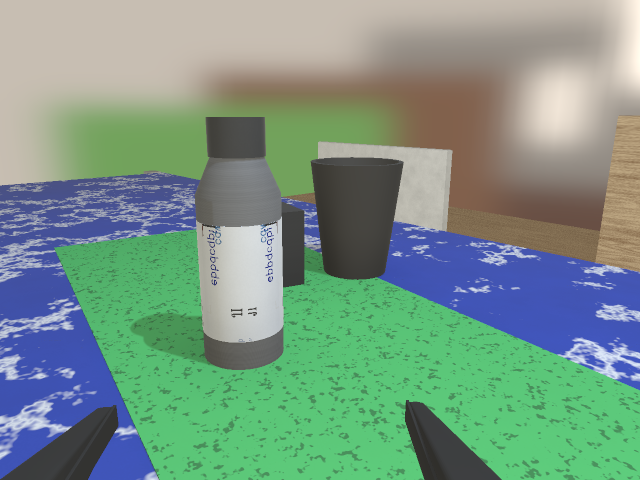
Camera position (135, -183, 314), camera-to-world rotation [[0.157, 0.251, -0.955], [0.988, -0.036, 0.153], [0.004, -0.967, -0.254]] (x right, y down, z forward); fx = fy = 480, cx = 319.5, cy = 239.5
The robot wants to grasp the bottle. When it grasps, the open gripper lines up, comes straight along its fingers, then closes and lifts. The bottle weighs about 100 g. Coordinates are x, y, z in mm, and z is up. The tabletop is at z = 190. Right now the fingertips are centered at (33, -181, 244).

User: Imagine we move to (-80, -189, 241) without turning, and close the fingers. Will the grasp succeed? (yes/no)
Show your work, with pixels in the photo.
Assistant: Open fingertips: (160, 276) and (309, 275)
Their height above the table: 51 mm
Way in: clear.
Between the pads: nothing. They close 3 mm short of it.
Answer: no

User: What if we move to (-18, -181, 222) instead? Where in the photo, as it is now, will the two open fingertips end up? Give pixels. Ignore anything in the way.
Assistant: (158, 382) and (353, 379)

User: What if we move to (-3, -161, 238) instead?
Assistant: (211, 357) and (425, 354)

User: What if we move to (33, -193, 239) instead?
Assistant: (63, 438) and (354, 433)

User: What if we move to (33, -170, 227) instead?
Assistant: (170, 471) and (442, 465)

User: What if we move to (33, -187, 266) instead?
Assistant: (76, 331) and (382, 327)

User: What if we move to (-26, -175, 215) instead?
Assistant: (180, 386) and (364, 384)
